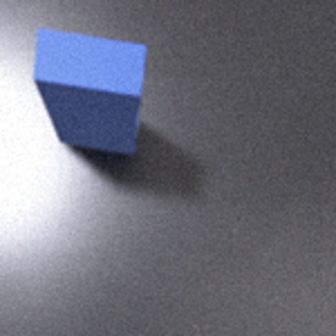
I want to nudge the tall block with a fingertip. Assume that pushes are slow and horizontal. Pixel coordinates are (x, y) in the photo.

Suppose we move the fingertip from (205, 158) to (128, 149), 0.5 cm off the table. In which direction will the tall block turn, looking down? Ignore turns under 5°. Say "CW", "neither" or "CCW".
CW

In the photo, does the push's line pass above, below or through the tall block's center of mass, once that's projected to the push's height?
Below it

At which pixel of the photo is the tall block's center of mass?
(95, 103)

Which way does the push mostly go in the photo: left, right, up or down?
left
